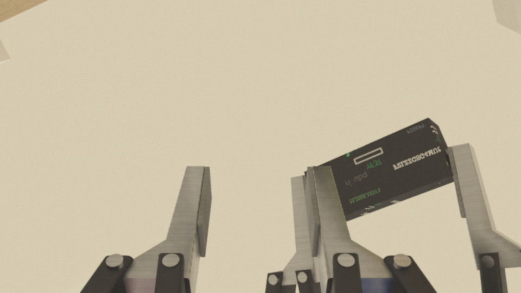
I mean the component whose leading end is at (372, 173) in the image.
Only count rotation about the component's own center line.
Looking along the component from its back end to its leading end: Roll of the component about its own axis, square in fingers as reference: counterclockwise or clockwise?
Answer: clockwise

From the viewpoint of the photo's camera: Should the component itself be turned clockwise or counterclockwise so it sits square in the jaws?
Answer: clockwise
